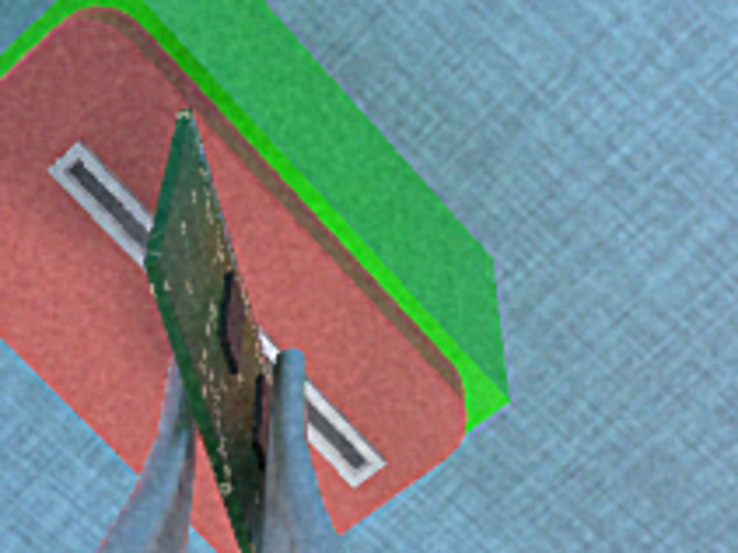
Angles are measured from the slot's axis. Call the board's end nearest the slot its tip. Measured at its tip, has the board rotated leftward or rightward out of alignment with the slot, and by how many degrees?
Leftward, 6°
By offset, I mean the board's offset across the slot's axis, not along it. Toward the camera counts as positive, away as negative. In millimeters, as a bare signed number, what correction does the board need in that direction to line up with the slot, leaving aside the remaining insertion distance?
-6.5
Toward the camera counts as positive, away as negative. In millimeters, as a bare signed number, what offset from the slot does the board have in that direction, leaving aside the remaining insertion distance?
6.5
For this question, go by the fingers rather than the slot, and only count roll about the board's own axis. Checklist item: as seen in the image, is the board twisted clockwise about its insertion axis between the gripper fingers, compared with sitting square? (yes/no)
No
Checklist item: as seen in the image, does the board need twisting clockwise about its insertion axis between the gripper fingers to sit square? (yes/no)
Yes
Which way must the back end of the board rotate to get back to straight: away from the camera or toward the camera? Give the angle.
Toward the camera, 5°
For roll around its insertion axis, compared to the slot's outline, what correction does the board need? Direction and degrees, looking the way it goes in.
Counterclockwise 28°
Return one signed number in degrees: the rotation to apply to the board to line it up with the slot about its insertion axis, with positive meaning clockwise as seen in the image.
-28
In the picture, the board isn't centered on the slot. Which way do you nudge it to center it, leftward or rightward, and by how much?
Leftward, 2.7 mm
